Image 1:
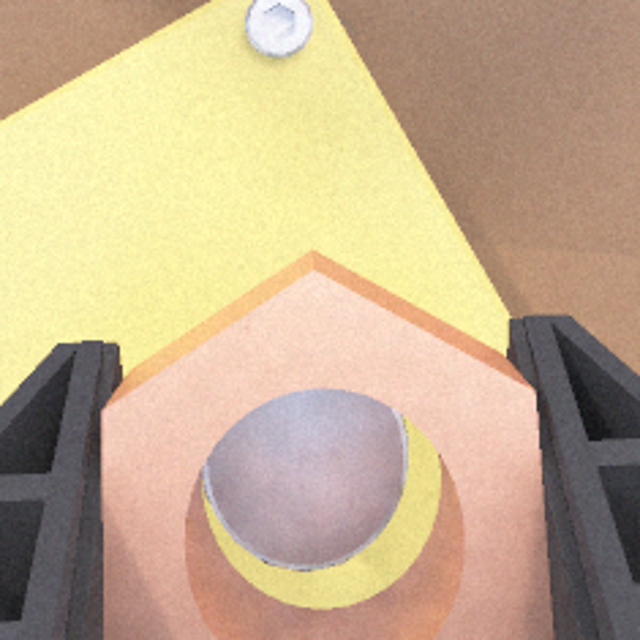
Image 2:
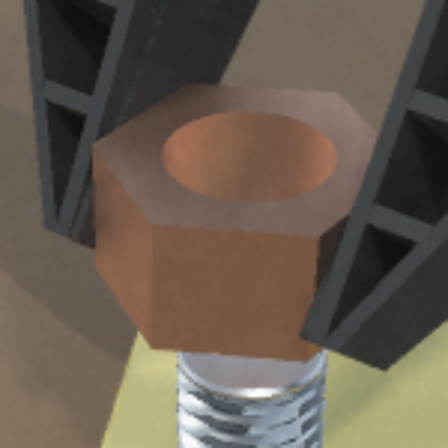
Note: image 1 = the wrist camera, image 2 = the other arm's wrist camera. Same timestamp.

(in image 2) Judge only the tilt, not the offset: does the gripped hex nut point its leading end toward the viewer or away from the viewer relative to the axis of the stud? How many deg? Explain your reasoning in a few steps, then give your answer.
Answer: If it were straight, the gripped hex nut would be seen about 58° from end-on
It's seen about 57° from end-on
Its tail end leans 58 - 57 = 1° toward the viewer, so its leading end points away from the viewer
=> 1 deg away
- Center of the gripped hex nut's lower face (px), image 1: (321, 476)
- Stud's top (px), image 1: (305, 457)
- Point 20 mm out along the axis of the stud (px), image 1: (319, 541)
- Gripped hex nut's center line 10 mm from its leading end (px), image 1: (323, 520)
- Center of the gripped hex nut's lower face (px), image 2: (243, 281)
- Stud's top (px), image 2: (251, 348)
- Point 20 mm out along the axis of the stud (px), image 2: (255, 168)
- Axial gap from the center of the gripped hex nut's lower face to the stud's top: 7.9 mm
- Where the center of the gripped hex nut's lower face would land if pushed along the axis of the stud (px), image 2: (242, 348)
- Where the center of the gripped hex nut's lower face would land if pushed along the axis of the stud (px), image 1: (315, 447)
